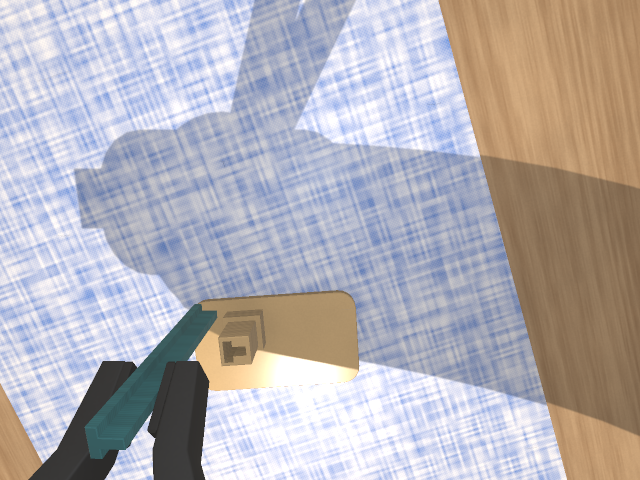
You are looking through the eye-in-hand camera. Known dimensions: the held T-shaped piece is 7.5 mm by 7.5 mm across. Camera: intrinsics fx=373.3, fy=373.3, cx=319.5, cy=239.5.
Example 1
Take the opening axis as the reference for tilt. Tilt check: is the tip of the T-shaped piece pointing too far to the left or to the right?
right
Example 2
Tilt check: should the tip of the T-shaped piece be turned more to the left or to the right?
left
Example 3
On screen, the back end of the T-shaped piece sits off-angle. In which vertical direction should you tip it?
Up
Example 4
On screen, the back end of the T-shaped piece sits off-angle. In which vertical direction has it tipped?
Down
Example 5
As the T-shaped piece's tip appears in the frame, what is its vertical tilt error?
Tip tilted up
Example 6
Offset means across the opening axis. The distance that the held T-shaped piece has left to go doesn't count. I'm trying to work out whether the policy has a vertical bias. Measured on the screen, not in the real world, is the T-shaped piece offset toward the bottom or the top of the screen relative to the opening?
Top
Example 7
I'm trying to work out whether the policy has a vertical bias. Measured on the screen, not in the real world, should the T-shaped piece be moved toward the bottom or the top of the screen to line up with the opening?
Bottom
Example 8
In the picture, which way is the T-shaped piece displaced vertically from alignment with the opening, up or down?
Up
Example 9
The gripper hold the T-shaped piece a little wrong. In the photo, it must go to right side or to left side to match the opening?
Right side
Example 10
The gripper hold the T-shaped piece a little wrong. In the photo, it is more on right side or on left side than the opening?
Left side
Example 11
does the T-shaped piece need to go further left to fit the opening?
no
